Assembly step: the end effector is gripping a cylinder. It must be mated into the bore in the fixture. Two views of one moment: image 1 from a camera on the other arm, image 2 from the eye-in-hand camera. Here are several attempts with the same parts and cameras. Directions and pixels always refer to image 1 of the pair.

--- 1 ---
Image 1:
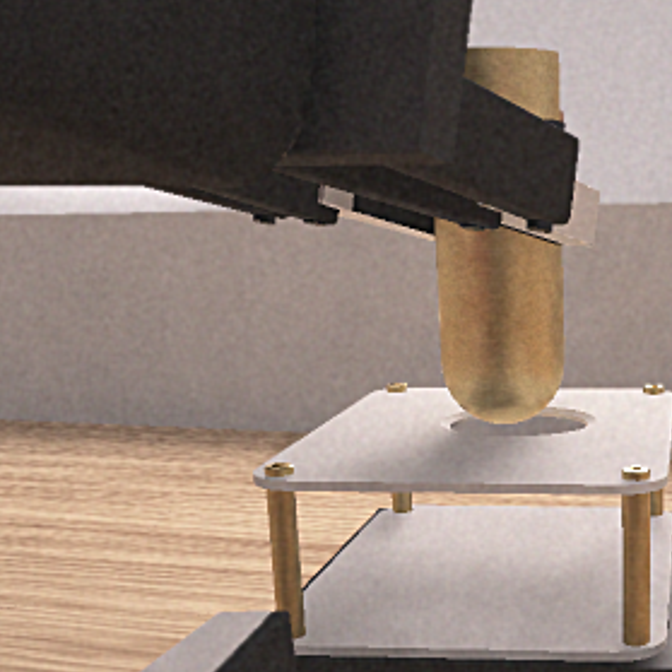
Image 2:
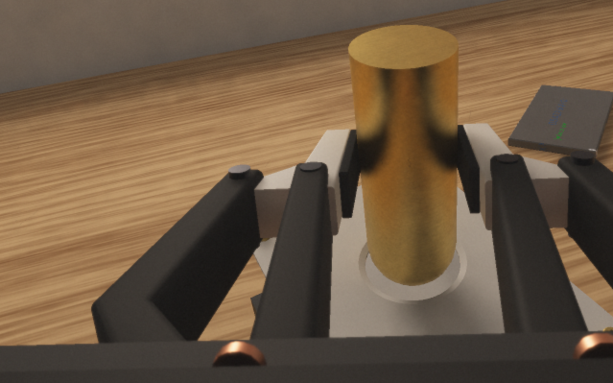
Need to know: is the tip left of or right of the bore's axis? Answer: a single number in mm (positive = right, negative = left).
-3.0

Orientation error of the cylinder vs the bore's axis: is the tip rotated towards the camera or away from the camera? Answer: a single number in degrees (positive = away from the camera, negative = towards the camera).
0.5

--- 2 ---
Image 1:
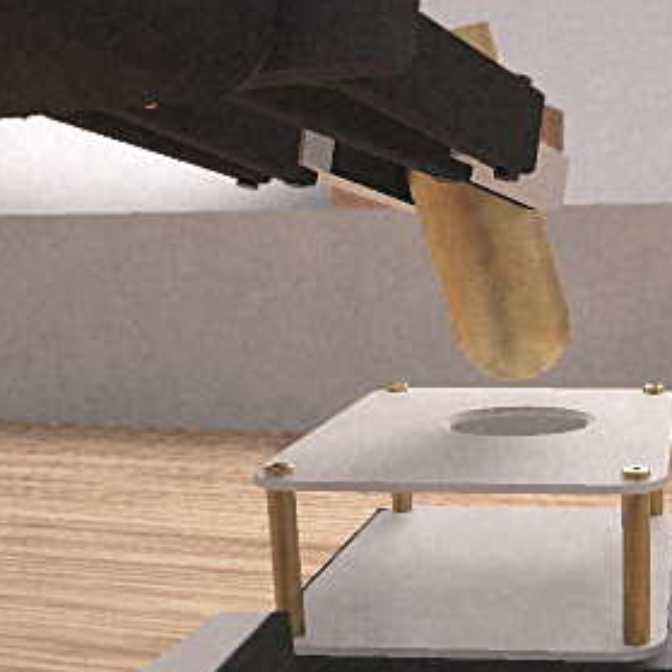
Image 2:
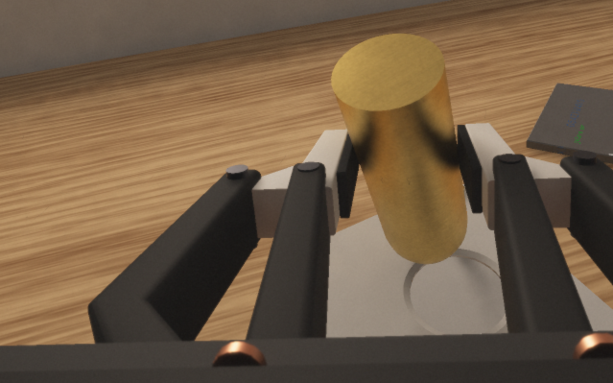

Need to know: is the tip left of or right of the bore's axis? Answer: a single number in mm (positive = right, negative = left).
2.4

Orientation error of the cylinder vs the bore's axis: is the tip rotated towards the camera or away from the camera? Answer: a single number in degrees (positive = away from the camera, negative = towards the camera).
4.3
